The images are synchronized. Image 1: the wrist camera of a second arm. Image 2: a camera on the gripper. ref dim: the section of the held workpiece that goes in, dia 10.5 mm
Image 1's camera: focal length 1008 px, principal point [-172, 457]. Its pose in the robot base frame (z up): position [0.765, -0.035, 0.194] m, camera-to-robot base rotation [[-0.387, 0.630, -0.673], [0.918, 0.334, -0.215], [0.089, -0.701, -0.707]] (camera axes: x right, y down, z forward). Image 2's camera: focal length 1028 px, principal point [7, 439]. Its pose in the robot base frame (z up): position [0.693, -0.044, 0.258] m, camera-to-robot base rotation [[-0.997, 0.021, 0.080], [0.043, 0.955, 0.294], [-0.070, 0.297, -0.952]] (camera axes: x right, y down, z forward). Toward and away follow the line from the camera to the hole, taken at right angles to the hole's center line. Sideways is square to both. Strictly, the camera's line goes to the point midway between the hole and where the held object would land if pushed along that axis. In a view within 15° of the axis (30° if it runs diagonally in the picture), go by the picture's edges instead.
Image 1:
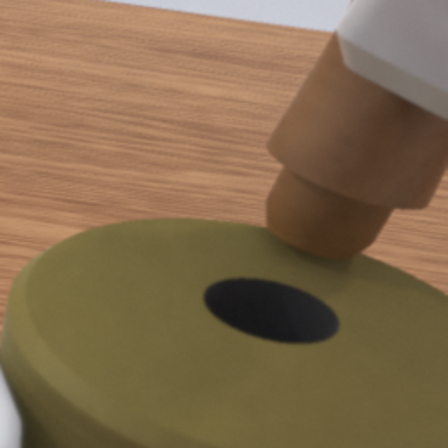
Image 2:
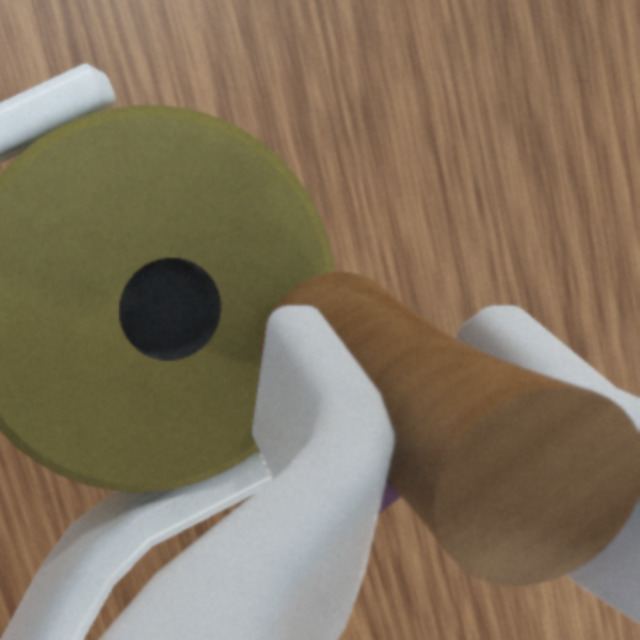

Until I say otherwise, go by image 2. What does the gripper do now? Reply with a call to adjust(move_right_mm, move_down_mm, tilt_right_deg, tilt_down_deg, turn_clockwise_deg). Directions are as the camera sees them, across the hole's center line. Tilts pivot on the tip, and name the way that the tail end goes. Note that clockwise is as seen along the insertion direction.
adjust(-15.1, -1.9, -4, -8, 0)
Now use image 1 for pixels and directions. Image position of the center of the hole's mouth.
[270, 309]
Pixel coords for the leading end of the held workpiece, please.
[309, 237]
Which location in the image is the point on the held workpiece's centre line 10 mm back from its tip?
[365, 137]
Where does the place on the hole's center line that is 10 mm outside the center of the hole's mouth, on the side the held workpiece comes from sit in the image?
[311, 199]
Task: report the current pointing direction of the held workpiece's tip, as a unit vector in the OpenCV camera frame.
[-0.21, 0.77, 0.61]
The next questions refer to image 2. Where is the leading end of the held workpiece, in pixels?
[307, 327]
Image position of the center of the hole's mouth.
[170, 309]
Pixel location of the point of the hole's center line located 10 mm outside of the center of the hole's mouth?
[187, 319]
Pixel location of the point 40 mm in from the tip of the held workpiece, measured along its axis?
[505, 466]
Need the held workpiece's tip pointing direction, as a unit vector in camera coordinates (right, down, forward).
[-0.09, -0.36, 0.93]
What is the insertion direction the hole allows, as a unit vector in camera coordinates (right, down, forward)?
[-0.02, -0.22, 0.98]
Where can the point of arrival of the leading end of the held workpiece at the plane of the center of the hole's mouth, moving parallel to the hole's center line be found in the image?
[305, 326]
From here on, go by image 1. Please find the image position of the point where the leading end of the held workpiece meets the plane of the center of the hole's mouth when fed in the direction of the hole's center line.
[306, 245]
